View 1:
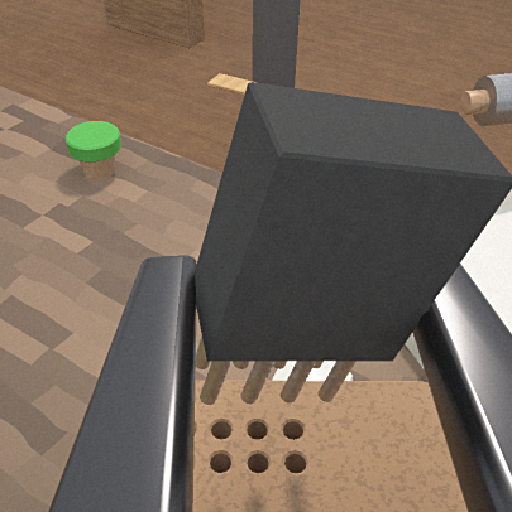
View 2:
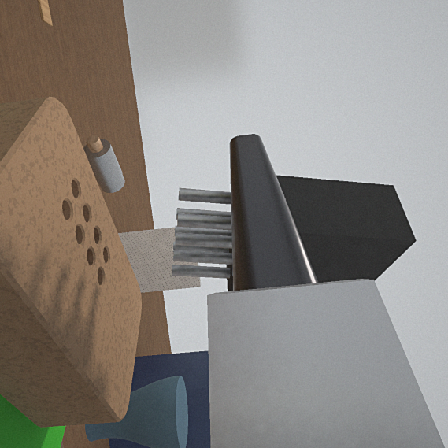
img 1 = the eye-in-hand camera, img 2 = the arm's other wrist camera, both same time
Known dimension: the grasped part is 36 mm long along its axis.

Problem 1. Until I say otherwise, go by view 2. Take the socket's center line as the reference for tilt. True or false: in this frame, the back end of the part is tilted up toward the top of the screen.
False
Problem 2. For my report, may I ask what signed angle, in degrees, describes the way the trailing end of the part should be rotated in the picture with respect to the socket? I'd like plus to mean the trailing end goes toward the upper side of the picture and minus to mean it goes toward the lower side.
+10°
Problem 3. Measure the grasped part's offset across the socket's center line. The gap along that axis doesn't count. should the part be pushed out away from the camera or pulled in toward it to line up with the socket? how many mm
pulled in toward the camera, 3.0 mm
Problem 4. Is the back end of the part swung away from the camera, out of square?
Yes
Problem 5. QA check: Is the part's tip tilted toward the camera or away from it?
The tip is tilted 11° toward the camera.
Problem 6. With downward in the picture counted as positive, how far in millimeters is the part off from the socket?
+1.5 mm
